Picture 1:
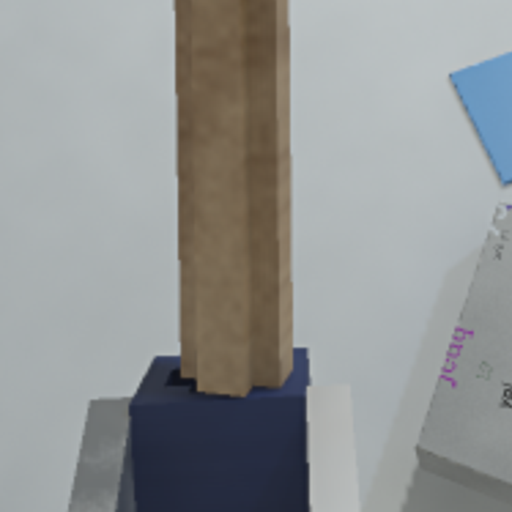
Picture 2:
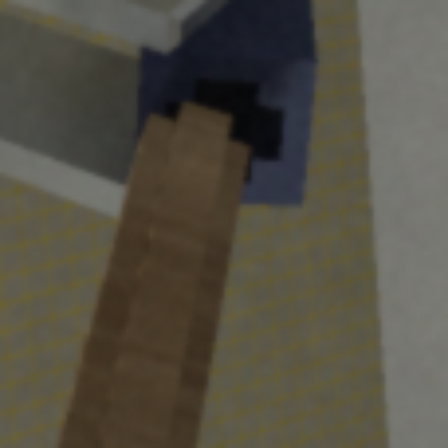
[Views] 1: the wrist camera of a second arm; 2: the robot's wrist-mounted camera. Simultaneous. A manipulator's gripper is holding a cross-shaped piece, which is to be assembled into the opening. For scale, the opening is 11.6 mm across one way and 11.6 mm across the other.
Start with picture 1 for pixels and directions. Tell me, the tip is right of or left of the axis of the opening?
Right
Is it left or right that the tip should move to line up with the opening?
Left
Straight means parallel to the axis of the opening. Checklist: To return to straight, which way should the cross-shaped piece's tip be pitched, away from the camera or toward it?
The tip should be pitched 7° toward the camera.
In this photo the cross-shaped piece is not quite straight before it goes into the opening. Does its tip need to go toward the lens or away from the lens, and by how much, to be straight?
Toward the lens, 7°
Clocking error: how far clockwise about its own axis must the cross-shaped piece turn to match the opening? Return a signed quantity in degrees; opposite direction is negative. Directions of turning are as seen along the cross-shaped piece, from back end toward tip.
-14
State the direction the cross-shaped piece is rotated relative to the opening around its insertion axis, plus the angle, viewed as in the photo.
clockwise, 14°
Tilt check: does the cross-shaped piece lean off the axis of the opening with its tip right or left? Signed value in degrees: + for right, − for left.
-3
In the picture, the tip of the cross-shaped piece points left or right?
left
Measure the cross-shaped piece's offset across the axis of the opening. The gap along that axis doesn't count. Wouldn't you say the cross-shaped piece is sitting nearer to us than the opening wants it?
Yes
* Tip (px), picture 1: [237, 372]
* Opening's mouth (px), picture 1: [224, 374]
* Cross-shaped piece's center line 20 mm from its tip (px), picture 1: [234, 174]
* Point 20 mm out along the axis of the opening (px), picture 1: [210, 176]
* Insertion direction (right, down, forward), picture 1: [0.07, 1.00, -0.06]
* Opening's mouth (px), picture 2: [223, 131]
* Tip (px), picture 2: [192, 148]
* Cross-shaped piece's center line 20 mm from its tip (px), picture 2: [160, 290]
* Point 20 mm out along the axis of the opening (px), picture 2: [223, 261]
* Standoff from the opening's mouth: 0.9 mm
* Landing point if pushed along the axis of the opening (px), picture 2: [192, 143]
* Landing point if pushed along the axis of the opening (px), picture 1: [237, 381]
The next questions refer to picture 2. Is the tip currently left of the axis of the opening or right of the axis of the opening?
Left
